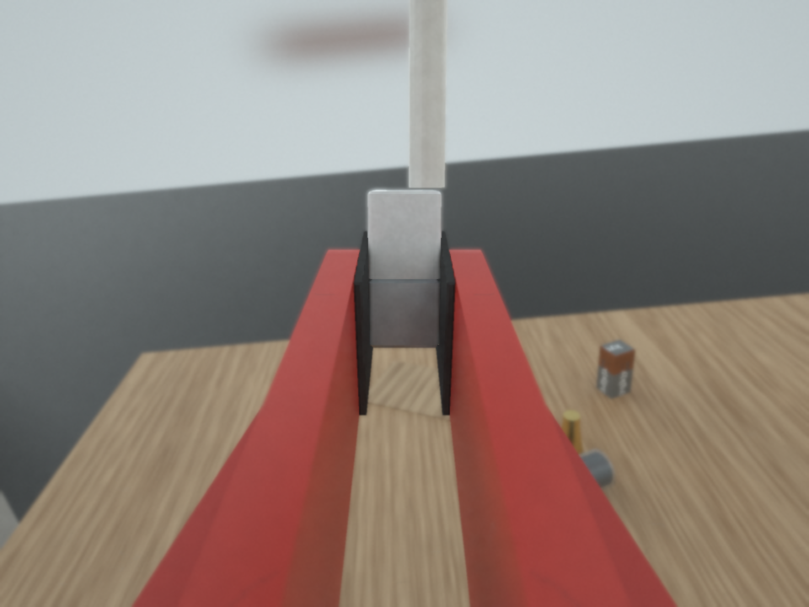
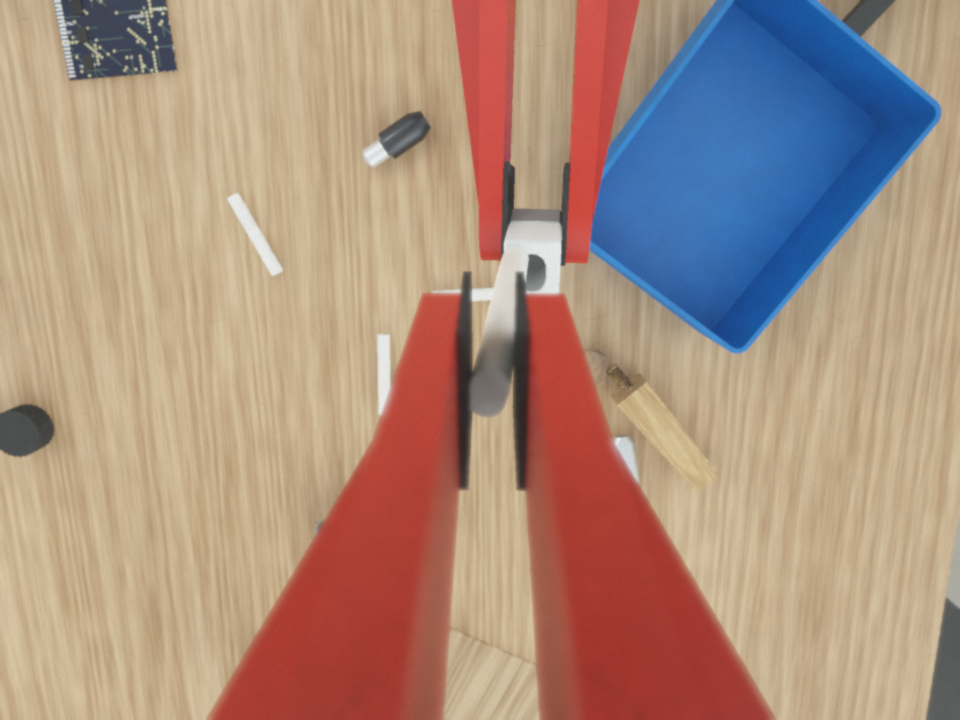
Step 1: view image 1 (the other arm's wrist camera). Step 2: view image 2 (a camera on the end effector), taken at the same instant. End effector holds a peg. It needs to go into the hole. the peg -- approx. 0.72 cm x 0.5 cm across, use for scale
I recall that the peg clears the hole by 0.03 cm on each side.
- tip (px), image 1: (427, 187)
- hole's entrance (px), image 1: (404, 190)
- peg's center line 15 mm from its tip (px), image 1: (427, 84)
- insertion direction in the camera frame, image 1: [0.00, 0.98, 0.21]
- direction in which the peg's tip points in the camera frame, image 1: [0.00, 0.98, 0.21]
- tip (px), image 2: (513, 264)
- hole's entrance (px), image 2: (531, 273)
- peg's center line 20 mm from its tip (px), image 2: (505, 304)
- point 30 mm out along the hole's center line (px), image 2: (523, 340)
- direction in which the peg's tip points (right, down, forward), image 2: [0.11, -0.46, 0.88]
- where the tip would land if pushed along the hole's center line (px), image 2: (513, 263)
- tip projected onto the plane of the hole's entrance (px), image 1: (427, 190)
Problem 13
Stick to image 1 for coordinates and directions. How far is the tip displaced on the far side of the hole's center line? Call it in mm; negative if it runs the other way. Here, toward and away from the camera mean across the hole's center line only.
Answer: -1.9
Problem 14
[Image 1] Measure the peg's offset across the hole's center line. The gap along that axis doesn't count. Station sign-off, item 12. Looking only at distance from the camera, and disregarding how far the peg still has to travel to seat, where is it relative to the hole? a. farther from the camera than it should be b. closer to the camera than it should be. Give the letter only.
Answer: b
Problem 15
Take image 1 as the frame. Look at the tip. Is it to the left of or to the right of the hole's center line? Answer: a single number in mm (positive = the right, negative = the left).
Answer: 3.5
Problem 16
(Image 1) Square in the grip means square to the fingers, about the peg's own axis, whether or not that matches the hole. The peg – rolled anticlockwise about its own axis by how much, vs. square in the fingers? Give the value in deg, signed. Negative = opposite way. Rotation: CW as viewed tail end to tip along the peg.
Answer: -16
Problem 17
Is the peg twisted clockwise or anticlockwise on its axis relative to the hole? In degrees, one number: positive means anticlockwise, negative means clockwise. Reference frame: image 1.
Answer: -16
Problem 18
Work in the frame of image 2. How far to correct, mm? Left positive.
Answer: -3.7 mm
